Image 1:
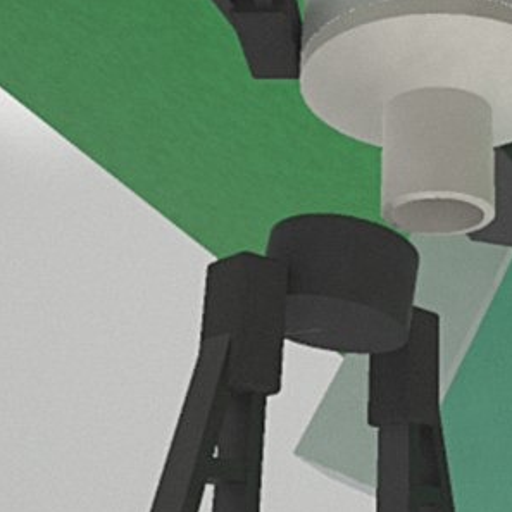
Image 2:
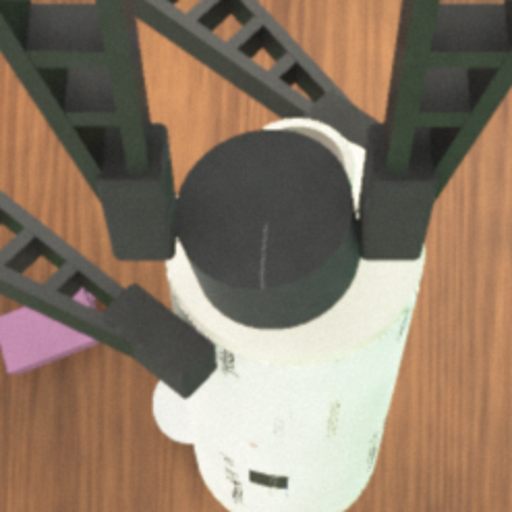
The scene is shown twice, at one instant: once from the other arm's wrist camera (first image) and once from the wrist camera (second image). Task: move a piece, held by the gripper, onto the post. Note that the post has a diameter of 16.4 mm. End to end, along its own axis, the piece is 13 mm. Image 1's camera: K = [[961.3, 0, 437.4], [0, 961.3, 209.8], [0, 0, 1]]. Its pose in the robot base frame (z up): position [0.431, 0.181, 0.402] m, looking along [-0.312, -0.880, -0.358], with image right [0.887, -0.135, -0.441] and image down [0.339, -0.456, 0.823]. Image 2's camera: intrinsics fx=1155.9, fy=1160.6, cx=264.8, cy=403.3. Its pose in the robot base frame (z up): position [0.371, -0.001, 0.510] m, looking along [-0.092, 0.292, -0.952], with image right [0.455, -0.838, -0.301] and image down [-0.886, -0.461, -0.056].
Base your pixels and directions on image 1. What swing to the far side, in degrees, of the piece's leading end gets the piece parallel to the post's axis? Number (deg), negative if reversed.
-5
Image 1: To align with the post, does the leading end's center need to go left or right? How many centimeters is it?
right, 1.35 cm
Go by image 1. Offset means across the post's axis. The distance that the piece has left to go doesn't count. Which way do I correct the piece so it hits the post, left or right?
right
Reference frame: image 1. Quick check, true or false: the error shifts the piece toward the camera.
False
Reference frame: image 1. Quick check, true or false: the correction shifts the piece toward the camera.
True
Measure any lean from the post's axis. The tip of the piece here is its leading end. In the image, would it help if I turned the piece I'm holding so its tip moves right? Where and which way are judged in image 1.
No
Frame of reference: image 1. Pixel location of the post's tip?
[437, 216]
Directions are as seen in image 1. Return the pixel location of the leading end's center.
[345, 247]
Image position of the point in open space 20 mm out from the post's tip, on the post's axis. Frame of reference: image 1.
[437, 353]
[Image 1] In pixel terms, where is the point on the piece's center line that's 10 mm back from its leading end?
[333, 309]
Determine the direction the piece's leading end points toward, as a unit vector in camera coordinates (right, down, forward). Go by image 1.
[0.13, -0.88, 0.46]
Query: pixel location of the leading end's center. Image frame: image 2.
[277, 254]
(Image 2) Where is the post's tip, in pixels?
[297, 164]
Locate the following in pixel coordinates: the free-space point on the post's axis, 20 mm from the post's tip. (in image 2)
[301, 72]
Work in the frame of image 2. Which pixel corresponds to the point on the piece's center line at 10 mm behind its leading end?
[266, 217]
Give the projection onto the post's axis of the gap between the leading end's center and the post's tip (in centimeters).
0.19 cm
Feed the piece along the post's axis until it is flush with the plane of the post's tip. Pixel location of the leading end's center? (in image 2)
[277, 261]
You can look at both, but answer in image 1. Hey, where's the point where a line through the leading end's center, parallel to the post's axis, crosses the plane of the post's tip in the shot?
[345, 235]
